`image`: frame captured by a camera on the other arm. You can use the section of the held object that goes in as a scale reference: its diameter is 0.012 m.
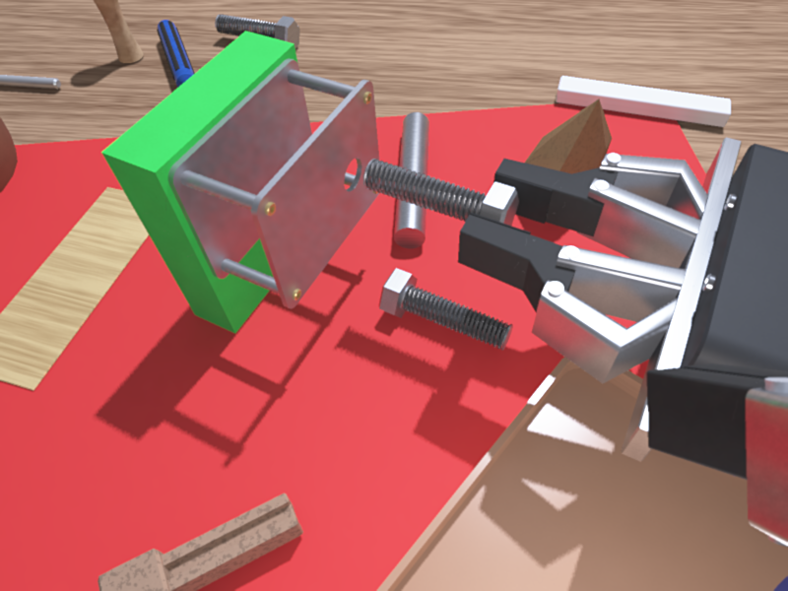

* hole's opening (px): (353, 175)
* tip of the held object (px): (370, 173)
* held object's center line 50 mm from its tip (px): (495, 214)
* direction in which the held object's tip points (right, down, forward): [-0.89, -0.35, 0.30]
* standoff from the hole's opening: 8 mm
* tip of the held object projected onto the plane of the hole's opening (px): (351, 167)
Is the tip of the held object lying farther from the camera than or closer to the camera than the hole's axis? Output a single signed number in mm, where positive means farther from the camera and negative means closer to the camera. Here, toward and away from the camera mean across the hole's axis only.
-4
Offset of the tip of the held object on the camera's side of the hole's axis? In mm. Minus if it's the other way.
4
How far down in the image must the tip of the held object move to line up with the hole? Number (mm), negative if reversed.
3
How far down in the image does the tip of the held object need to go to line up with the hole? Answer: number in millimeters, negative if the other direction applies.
3
